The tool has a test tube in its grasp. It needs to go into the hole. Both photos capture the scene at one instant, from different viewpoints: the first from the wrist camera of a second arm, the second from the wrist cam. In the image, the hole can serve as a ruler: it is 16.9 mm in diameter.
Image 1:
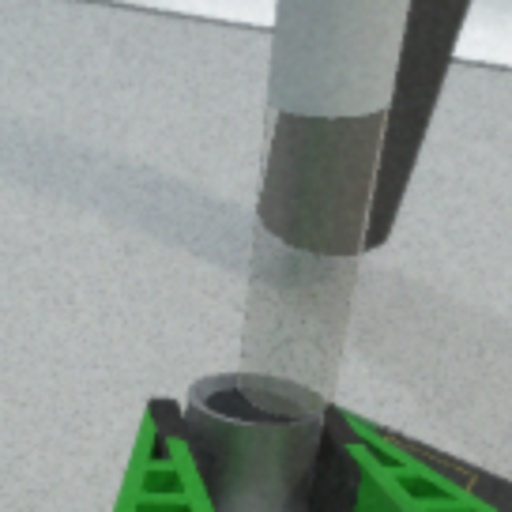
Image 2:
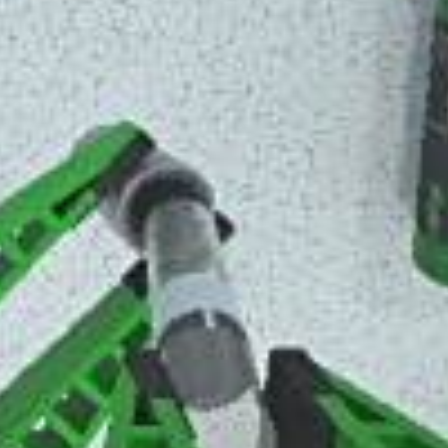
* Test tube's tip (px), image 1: (285, 391)
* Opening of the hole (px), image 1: (255, 397)
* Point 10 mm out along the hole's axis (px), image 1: (262, 344)
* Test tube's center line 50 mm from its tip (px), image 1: (327, 95)
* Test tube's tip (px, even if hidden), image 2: (179, 230)
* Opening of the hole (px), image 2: (166, 213)
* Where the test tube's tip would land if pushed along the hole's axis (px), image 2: (177, 228)
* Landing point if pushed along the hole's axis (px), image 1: (283, 400)

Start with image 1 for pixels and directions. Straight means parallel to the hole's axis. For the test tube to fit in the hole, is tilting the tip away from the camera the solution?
No

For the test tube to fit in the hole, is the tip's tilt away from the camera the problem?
Yes
